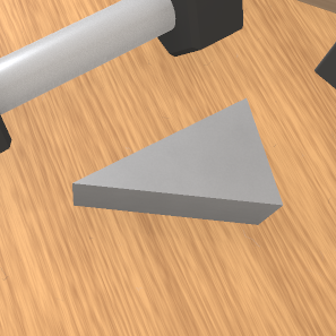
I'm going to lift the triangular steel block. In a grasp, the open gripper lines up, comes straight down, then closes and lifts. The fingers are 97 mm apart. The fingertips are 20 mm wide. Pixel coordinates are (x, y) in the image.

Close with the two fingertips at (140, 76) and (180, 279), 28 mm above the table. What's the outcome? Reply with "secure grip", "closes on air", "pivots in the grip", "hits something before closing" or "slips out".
secure grip
